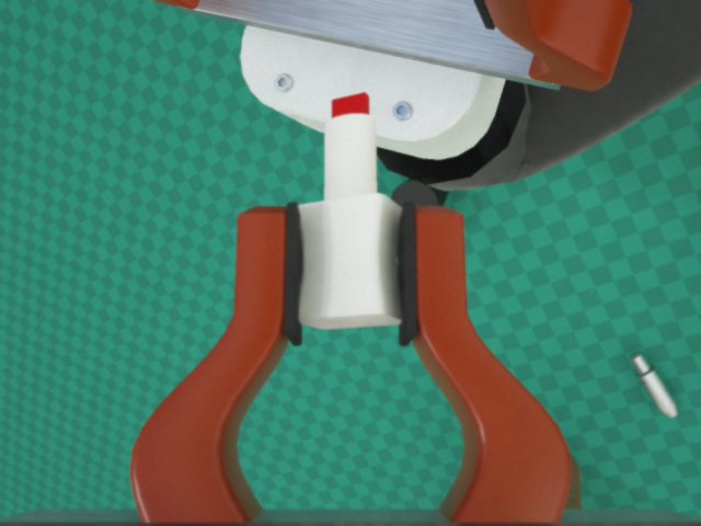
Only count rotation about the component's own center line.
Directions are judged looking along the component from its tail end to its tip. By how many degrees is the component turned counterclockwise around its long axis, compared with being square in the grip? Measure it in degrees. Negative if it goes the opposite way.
26
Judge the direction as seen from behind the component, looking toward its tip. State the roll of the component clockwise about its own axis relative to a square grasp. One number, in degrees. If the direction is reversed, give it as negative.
-26
